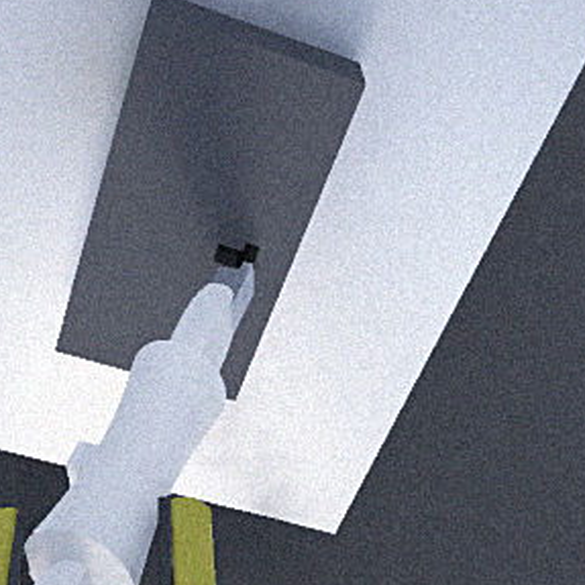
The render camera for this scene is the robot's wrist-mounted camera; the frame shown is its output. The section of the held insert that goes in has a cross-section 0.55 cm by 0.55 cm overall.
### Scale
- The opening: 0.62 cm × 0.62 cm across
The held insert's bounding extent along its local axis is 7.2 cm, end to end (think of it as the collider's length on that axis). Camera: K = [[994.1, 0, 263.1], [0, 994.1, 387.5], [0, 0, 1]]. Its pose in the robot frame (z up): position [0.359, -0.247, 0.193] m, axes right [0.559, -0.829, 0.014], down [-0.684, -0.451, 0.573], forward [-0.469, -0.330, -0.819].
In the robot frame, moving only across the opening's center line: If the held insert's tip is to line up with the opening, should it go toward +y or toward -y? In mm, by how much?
+y, 1.4 mm
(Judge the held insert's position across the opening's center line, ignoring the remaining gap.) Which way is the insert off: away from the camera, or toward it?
away
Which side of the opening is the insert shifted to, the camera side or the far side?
The far side, 1.9 mm.
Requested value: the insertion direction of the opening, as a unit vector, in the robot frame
[0.00, 0.00, -1.00]
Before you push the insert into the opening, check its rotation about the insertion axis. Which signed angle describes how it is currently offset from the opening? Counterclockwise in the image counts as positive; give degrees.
+20°
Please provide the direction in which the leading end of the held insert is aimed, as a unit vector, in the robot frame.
[0.27, -0.17, -0.95]
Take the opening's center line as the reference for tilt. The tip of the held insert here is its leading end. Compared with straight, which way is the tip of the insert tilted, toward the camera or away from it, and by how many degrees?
Toward the camera, 8°
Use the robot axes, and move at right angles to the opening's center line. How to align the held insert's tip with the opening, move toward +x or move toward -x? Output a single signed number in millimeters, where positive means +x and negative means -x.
1.4
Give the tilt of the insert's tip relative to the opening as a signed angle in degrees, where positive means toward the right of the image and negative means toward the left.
+17°
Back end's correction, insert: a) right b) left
a
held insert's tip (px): (237, 274)
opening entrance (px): (234, 258)
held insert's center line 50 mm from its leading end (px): (111, 514)
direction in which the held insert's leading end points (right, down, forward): [0.28, -0.65, 0.71]
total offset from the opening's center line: 1.9 mm
